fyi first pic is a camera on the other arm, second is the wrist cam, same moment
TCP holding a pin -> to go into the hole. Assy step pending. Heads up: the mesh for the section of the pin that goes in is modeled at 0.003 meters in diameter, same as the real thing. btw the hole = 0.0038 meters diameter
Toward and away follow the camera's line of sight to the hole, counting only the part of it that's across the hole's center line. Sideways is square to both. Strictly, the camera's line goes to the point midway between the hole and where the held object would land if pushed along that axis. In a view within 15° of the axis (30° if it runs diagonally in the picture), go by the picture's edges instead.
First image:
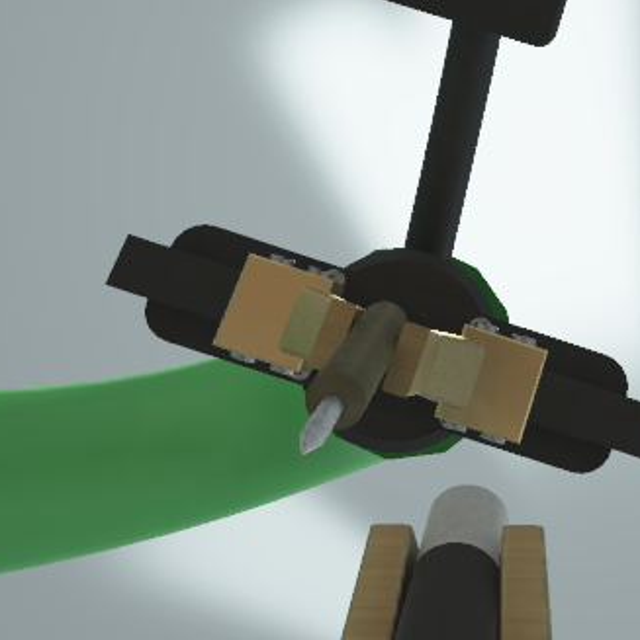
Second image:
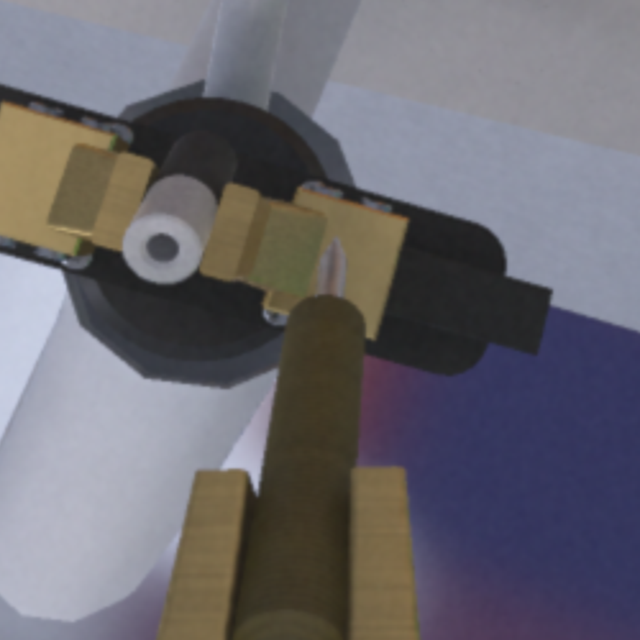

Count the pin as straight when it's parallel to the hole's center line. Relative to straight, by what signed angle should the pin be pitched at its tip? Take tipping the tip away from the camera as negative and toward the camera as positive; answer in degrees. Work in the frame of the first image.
-6°

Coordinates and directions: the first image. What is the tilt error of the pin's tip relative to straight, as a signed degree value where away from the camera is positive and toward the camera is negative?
-6°

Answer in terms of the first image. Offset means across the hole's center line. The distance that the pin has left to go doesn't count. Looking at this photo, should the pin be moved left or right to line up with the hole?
It should be moved right.

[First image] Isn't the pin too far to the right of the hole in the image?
No

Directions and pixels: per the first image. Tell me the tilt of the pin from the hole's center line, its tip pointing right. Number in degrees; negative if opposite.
0

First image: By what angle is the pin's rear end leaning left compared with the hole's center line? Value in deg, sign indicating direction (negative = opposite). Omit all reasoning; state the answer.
0
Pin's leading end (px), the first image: (301, 453)
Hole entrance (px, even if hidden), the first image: (469, 518)
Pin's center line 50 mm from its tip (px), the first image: (385, 322)
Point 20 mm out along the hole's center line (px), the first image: (485, 428)
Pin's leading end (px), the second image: (336, 238)
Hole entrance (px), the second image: (161, 250)
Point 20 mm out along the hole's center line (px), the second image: (111, 356)
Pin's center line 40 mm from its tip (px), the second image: (301, 536)
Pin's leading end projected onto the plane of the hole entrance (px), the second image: (336, 237)
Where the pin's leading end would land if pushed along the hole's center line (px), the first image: (301, 454)
